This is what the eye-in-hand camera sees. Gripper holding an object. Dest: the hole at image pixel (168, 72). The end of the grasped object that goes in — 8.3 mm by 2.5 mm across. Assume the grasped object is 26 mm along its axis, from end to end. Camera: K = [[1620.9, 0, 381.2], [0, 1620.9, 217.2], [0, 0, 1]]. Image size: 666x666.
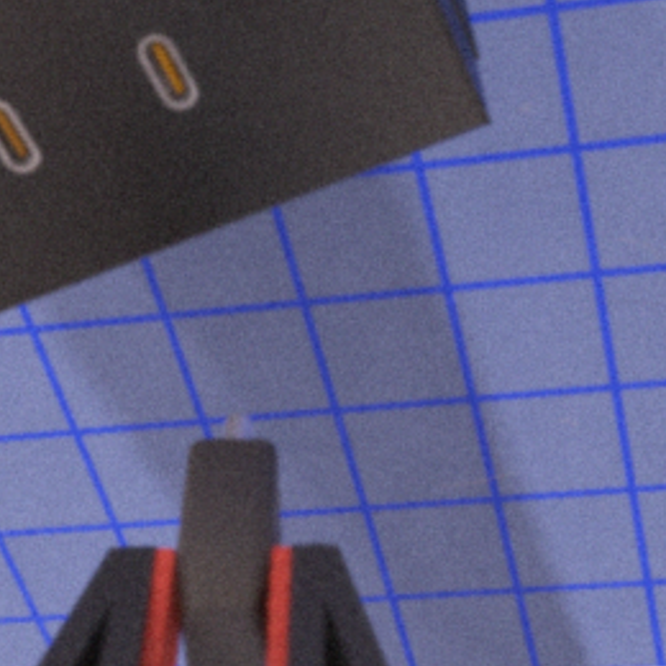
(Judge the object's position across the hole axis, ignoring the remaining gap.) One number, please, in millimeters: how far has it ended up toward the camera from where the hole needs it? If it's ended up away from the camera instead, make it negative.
-15 mm
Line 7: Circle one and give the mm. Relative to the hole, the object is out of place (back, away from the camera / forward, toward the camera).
Back, away from the camera, 15 mm
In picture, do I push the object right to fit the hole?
No
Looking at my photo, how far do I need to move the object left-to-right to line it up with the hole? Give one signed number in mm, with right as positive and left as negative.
-10 mm
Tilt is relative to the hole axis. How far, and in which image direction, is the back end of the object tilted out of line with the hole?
2° to the left
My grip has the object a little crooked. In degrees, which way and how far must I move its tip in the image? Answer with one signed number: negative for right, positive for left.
2°
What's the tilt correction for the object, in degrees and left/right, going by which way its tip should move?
2° left
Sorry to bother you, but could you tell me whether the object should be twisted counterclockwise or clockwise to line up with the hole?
Counterclockwise
